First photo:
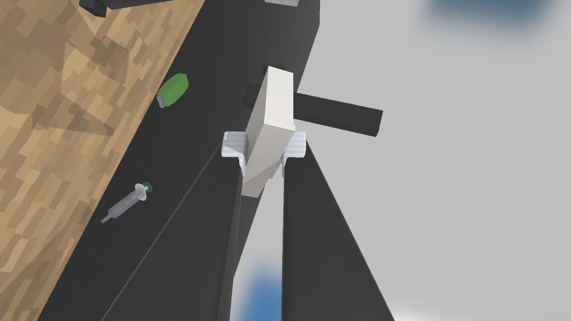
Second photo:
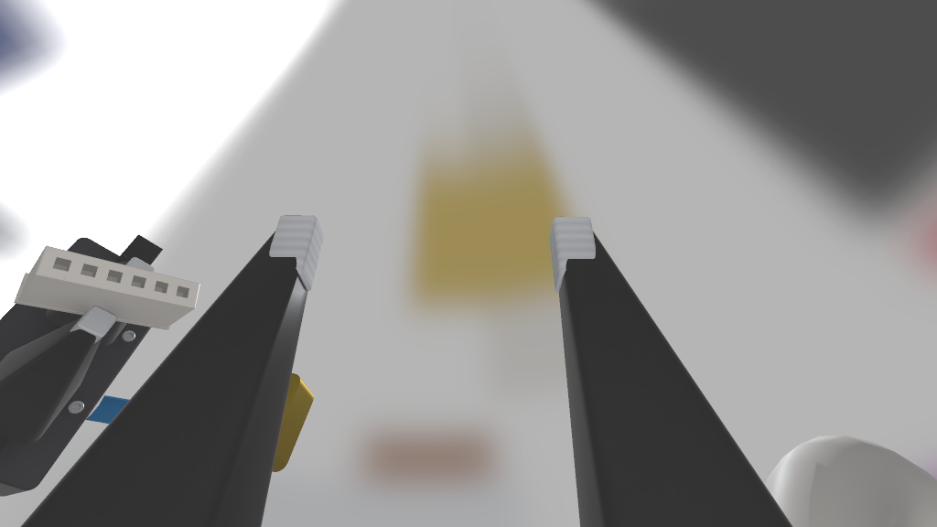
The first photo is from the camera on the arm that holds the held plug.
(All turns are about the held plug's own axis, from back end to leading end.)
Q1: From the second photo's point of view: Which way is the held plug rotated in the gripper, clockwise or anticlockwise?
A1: Anticlockwise
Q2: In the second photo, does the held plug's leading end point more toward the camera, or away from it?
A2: Toward
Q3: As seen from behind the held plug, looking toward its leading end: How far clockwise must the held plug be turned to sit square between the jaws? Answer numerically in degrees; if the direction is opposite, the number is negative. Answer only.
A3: -20
